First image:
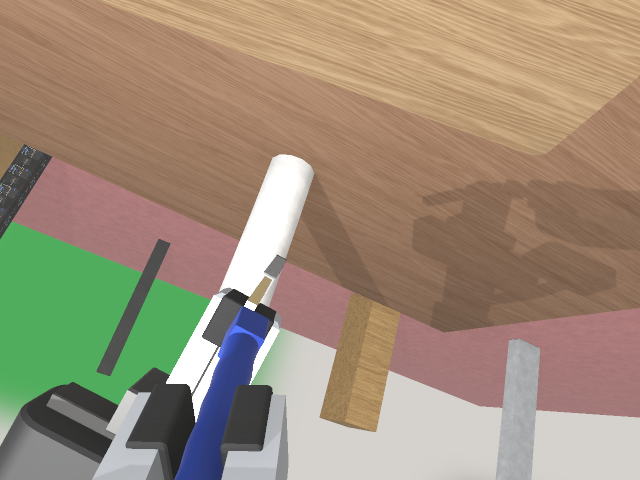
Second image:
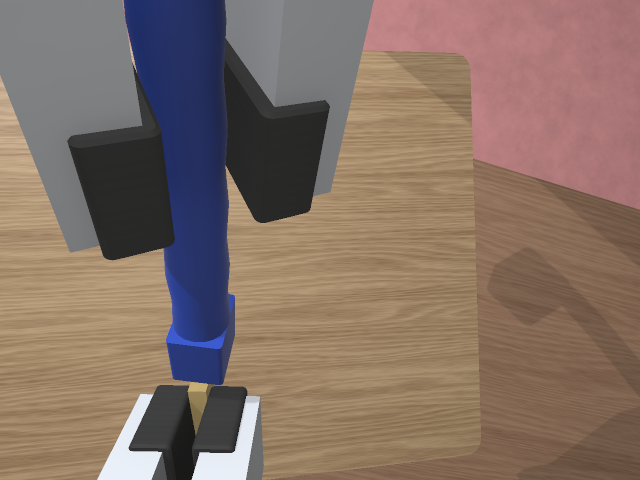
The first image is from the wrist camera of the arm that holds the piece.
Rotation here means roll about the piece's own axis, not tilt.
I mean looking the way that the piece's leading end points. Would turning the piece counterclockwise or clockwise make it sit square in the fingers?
Counterclockwise
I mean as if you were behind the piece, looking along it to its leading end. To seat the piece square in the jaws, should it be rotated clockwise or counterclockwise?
Counterclockwise
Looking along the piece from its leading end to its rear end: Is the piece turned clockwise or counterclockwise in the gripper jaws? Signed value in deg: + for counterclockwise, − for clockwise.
31
